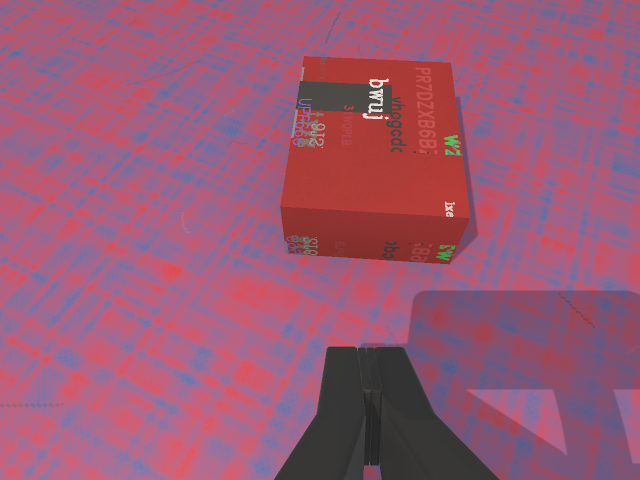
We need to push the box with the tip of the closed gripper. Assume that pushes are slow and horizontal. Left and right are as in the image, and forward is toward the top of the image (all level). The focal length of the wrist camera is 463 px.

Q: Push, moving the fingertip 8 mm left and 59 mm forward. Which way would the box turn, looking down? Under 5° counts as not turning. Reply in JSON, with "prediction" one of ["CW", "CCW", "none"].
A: {"prediction": "CW"}

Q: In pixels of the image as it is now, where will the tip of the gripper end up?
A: (329, 193)

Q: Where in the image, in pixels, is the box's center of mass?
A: (372, 153)

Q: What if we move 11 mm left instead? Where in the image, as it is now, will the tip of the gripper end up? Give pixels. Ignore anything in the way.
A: (319, 381)
